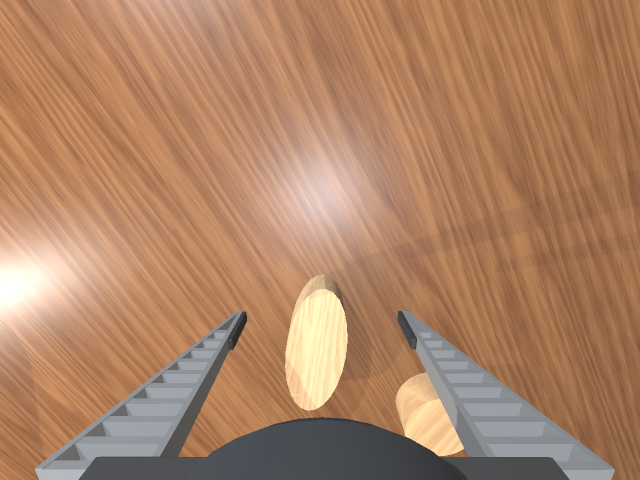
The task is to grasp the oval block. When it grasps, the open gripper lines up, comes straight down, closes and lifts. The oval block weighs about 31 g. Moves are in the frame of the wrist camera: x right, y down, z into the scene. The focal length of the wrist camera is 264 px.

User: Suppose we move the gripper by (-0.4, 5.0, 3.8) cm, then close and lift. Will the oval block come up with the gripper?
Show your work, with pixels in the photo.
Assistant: Open fingertips: (256, 373) and (375, 373)
Their height above the table: 0.7 cm
Way in: clear.
The fingers overlap it by 1.4 cm from their tips.
Width at the pads: 2.8 cm
Once gripped, the pads press on it about 20° from head-on.
Weight: about 31 g
Center of mass: (316, 342), 2.7 cm horizontally from the middle of where it's gripped
The pads can hold that.
Answer: Yes

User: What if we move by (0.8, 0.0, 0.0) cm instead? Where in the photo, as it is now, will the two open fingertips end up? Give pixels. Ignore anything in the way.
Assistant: (261, 316) and (411, 315)

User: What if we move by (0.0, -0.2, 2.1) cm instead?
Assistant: (256, 303) and (387, 303)

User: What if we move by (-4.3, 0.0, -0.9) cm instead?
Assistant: (155, 321) and (316, 320)

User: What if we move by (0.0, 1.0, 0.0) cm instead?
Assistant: (247, 333) and (398, 333)
